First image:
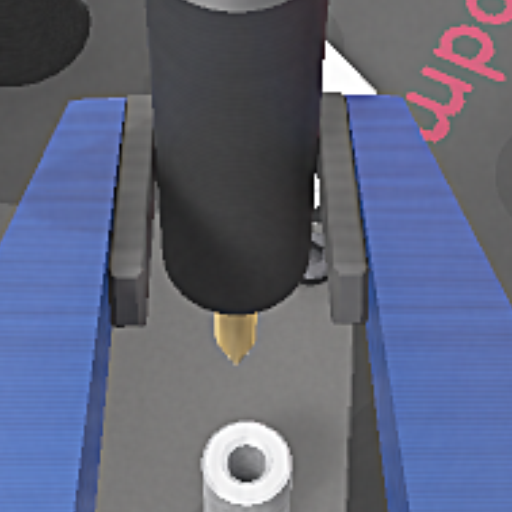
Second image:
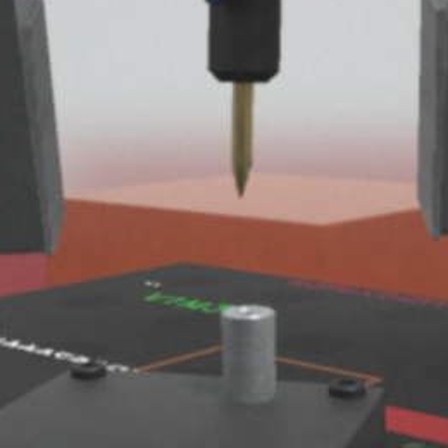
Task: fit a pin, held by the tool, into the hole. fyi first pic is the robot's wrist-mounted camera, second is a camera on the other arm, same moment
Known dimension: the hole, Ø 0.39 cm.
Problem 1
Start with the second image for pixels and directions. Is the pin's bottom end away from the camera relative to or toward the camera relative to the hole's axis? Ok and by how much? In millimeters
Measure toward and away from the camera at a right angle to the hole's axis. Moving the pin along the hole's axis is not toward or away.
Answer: toward, 0.7 mm

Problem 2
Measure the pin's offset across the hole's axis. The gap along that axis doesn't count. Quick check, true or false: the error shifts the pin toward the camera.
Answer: True

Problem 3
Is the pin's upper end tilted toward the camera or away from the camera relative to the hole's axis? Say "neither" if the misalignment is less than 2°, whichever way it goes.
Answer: neither
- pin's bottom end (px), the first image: [236, 362]
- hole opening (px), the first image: [246, 460]
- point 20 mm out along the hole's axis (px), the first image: [246, 365]
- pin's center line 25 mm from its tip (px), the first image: [236, 222]
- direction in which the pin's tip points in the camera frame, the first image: [0.00, 0.59, 0.81]
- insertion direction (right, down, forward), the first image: [0.01, 0.62, 0.79]
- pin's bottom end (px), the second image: [240, 197]
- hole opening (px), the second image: [248, 310]
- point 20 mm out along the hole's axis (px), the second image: [246, 190]
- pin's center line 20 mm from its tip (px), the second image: [243, 76]
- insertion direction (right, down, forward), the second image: [0.01, 1.00, 0.04]
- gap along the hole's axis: 18.9 mm
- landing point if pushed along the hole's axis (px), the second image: [241, 311]
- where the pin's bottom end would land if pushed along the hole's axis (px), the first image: [237, 452]
